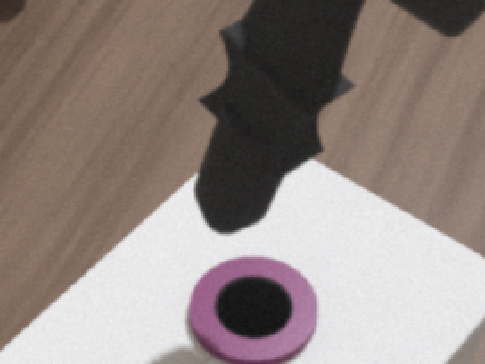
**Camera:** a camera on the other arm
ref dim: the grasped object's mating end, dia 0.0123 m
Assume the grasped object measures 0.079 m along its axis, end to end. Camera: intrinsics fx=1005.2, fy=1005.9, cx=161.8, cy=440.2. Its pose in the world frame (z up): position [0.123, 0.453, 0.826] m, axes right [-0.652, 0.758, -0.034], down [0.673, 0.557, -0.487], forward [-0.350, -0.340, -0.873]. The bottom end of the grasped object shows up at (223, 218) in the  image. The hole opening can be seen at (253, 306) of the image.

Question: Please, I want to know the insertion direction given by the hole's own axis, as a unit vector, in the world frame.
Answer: [0.00, 0.00, -1.00]
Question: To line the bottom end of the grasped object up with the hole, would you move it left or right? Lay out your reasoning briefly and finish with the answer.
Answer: Tip at (223, 218), hole at (253, 306)
Gap along the axis ≈ 20.6 mm
Pushed straight in, it lands at (220, 296)
Its miss has a component of 33.2 px left
Scale that way ≈ 5.66 px/mm
Offset = 33.2 / 5.66 = 5.9 mm
Answer: right
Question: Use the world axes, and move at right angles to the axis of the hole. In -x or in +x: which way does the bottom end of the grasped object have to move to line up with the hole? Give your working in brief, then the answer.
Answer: Move right ≈ 5.9 mm, along [-0.59, 0.81, 0.00]
Move away from the camera ≈ -1.8 mm, along [-0.81, -0.59, 0.00]
x: 5.9 × -0.59 + -1.8 × -0.81 = -2.0 mm
Answer: -x
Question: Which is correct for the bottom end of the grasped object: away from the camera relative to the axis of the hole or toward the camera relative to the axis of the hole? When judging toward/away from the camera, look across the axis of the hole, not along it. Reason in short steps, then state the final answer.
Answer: Tip at (223, 218), hole at (253, 306)
Gap along the axis ≈ 20.6 mm
Pushed straight in, it lands at (220, 296)
Its miss has a component of 8.2 px away from the camera
Scale that way ≈ 4.55 px/mm
Offset = 8.2 / 4.55 = 1.8 mm
Answer: away
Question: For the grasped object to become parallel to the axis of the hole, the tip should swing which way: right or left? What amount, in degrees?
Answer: right, 13°
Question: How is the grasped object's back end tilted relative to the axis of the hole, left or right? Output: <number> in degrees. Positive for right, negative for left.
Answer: 13
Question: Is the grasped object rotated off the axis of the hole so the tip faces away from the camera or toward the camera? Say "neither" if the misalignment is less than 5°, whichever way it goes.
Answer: neither
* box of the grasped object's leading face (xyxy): [203, 201, 242, 234]
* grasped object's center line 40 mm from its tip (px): (302, 21)
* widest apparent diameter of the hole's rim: 73 px
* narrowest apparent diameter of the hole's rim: 59 px
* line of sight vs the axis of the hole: 37°
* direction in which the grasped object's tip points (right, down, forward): [-0.19, 0.41, 0.89]
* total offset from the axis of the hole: 6.1 mm
